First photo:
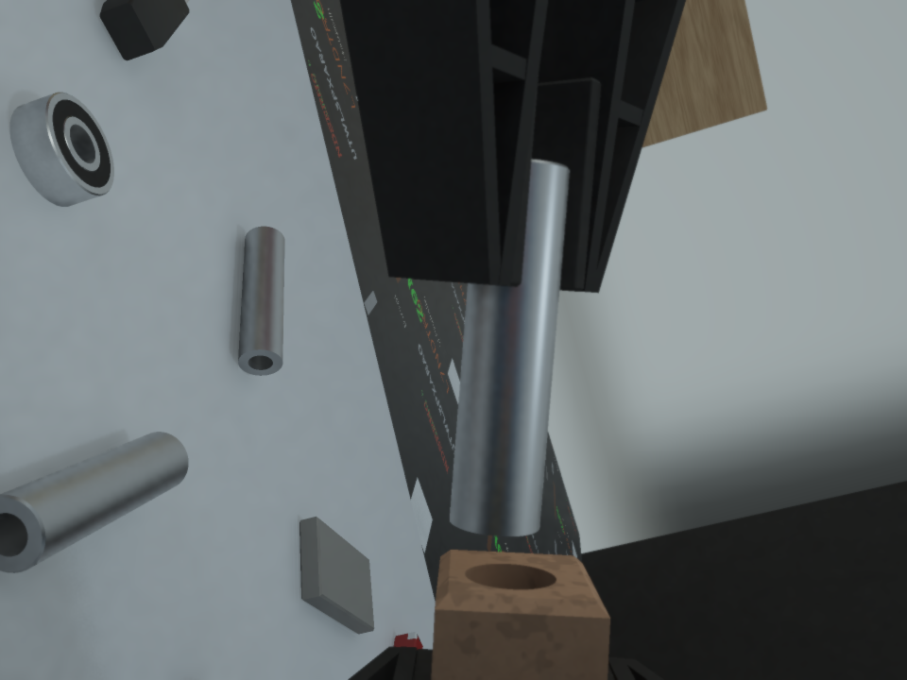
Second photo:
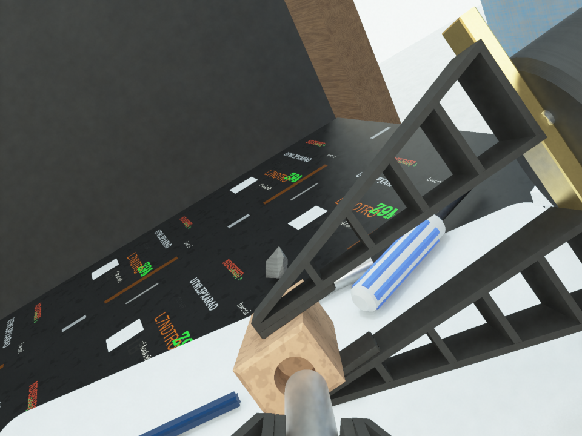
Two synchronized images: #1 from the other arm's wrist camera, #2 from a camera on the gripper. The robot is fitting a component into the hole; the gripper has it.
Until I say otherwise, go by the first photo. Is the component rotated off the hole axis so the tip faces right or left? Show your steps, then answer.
Tip at (494, 523)
20 mm back along its center line: (506, 373)
If it were straight, that would be at (501, 372)
The difference has a component of 5.0 px right
At about 7.61 px/mm, that's 5.0 / 7.61 = 0.7 mm
Its rear end leans asin(0.7 / 20) = 2° that way, so its tip points left
So: left
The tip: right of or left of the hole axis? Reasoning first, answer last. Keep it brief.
Tip at (494, 523), hole at (510, 576)
Gap along the axis ≈ 7.5 mm
Pushed straight in, it lands at (491, 579)
Its miss has a component of 18.5 px left
Scale that way ≈ 7.5 px/mm
Offset = 18.5 / 7.5 = 2.5 mm
So: left
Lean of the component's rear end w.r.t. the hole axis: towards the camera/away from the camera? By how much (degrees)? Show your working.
If it were straight, the component would be seen about 78° from end-on
It's seen about 75° from end-on
Its rear end leans 78 - 75 = 3° towards the camera, so its tip points away from the camera
So: towards, 3 deg
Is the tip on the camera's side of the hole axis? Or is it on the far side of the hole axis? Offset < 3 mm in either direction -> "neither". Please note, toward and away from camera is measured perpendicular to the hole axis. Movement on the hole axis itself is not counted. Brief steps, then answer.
The first photo: tip at (494, 523), hole at (510, 576)
The second photo: tip at (306, 391), hole at (295, 377)
Let g be the gap along the axis, d the offset away from the first photo's camera, and s the offset to the right in the first photo
s ≈ -2.5 mm
In the first photo it looks 6.6 mm out along the axis: 0.96 g + 0.27 d = 6.6
In the second photo it looks 3.2 mm across the axis (right is positive): -0.83 d - 0.56 s = 3.2
Solving: g = 7.5 mm, d = -2.2 mm
So: neither
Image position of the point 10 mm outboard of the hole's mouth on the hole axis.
(514, 502)
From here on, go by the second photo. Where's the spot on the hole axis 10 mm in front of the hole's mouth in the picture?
(294, 391)
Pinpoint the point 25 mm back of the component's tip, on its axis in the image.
(310, 428)
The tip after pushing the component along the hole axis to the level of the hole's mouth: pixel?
(306, 380)
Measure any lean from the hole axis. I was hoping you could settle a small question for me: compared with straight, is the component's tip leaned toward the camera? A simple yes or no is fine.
No
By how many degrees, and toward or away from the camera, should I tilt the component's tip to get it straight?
3 degrees, toward the camera.
